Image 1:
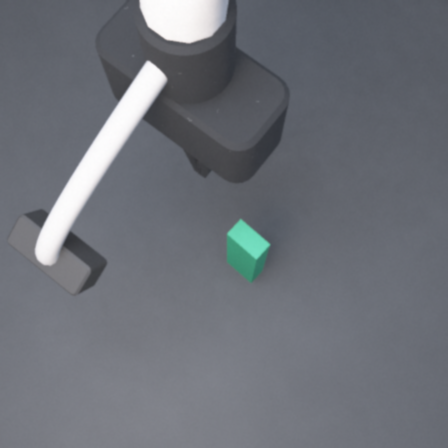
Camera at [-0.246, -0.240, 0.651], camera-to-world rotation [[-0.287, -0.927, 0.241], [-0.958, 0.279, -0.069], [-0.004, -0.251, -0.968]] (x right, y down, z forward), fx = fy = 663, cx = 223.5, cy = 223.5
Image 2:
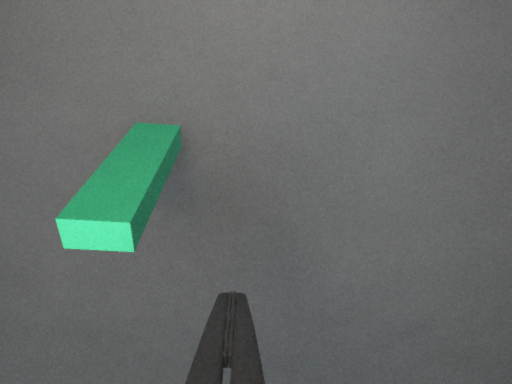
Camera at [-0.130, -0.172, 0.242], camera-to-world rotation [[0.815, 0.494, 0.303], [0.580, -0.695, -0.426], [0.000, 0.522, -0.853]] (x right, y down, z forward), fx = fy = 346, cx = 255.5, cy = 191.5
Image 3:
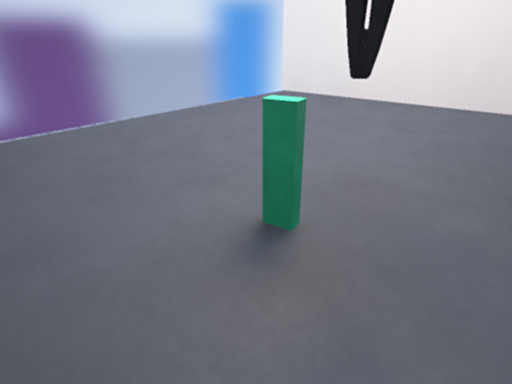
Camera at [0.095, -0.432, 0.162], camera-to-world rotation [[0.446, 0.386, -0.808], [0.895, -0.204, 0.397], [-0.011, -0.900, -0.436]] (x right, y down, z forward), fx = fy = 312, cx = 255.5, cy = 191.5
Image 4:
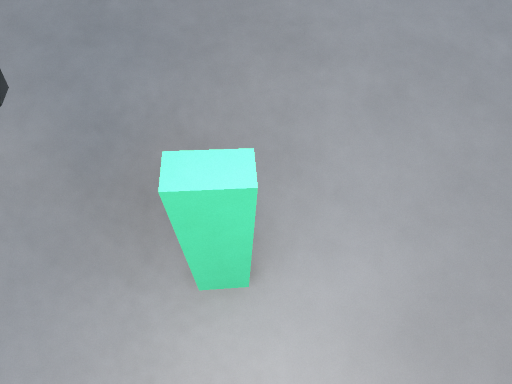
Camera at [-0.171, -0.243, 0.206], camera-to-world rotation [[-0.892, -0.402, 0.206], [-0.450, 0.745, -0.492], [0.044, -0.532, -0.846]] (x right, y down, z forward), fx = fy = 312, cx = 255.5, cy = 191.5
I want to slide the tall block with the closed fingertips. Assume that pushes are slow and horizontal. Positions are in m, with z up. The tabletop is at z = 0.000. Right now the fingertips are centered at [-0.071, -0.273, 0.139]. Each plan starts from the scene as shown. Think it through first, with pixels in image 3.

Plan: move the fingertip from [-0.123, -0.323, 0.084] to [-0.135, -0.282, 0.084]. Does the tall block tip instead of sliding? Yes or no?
Center of mass: [282, 166]
Path: [257, 147] to [292, 137]
The push is 0.084 m up, and the edge of the base is 0.009 m past the center of mass.
Tipping takes table friction over about 0.1, and most tables have more.
Answer: Yes

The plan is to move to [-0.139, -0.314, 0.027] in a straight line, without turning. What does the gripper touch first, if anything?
Path of the gripper's tip: [359, 78] to [258, 199]
Height above the table: 0.139 m to 0.027 m
After 0.069 m, a finger hits the tall block at [297, 101].
Answer: The tall block
